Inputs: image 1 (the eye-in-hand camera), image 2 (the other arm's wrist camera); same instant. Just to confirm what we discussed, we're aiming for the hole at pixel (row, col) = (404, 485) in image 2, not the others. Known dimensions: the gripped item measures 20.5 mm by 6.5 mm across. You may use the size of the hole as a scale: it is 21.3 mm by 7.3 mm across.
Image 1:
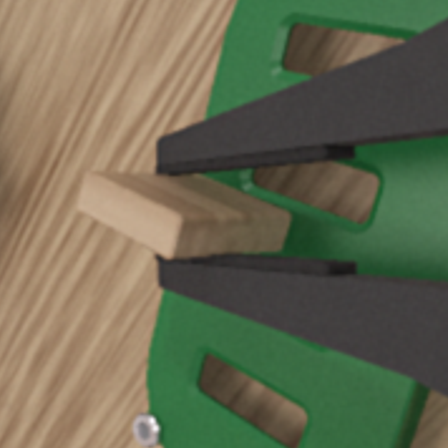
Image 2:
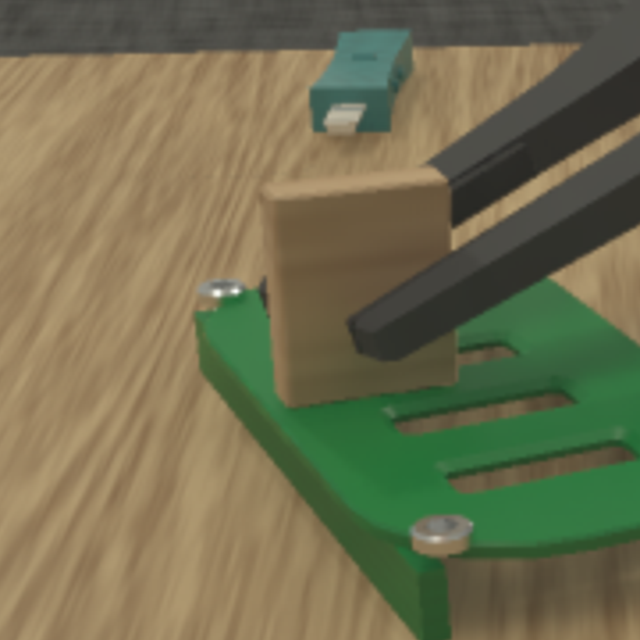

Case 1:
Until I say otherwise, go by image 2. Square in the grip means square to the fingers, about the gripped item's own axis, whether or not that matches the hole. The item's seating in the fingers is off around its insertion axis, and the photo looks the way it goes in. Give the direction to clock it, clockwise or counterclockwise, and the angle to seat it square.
counterclockwise, 21°
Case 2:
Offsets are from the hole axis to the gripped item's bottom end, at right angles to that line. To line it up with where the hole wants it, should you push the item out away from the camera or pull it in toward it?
Pull in
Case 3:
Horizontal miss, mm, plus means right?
-13 mm
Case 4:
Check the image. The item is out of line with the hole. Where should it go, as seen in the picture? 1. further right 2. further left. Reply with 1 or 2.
1
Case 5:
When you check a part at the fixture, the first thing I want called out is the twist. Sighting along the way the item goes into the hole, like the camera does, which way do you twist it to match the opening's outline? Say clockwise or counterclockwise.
counterclockwise
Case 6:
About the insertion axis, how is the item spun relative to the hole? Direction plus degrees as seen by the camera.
CW 2°
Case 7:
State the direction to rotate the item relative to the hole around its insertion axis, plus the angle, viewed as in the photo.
counterclockwise, 2°
